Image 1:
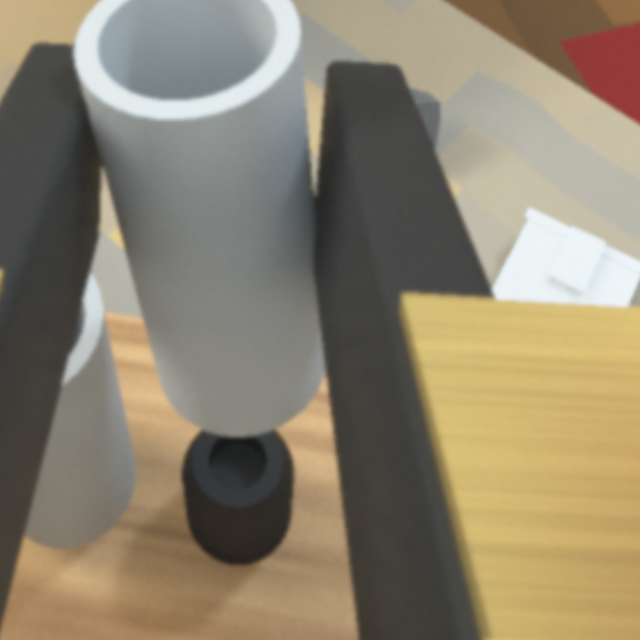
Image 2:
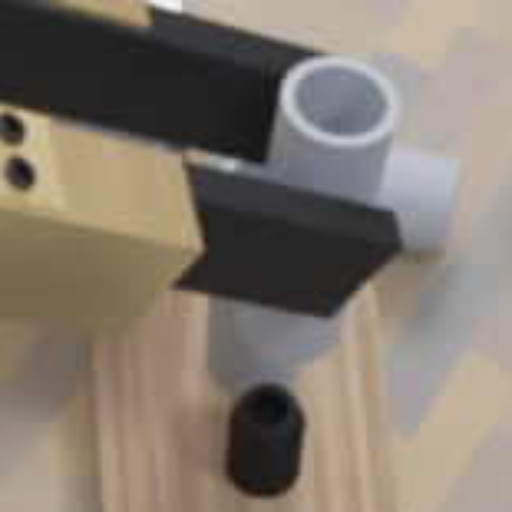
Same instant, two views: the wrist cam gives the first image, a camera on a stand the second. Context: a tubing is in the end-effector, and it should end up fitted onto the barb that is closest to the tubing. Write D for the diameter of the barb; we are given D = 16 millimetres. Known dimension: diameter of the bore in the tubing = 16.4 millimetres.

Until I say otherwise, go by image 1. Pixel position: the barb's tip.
x=237, y=459

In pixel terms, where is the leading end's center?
x=242, y=356

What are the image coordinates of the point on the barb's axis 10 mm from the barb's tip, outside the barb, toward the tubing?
x=237, y=431

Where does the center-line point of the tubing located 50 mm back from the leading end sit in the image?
x=190, y=57

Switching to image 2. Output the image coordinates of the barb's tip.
x=268, y=409

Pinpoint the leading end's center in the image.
x=288, y=323

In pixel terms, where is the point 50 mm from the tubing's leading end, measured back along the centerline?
x=337, y=113

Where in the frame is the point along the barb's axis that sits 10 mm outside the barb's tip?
x=272, y=379

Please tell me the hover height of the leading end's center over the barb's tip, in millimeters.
28.4 mm

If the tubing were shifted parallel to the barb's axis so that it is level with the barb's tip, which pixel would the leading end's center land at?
x=278, y=411

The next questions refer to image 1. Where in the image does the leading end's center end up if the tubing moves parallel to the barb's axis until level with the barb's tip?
x=243, y=445

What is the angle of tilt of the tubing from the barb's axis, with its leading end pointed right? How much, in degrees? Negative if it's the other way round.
4.9

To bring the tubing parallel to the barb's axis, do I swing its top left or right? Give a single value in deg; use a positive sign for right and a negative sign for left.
4.9

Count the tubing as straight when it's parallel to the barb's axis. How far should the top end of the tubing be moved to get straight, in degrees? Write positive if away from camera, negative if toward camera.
-7.4°

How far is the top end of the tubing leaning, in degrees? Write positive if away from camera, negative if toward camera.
+7.4°

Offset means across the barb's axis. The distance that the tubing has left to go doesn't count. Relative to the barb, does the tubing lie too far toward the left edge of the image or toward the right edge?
It lies too far toward the right edge.

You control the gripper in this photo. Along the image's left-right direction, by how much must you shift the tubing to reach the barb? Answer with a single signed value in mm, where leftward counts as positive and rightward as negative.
+0.8 mm

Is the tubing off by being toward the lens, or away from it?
Away from the lens, 1.9 mm.

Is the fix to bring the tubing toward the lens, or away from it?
Toward the lens, 1.9 mm.

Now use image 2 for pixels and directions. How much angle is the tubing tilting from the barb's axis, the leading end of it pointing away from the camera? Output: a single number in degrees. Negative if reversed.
-7.2

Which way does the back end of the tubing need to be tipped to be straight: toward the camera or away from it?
The back end needs to be tipped toward the camera.

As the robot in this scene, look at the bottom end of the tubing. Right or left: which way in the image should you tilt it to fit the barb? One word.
right

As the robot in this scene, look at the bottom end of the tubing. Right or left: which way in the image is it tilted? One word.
left
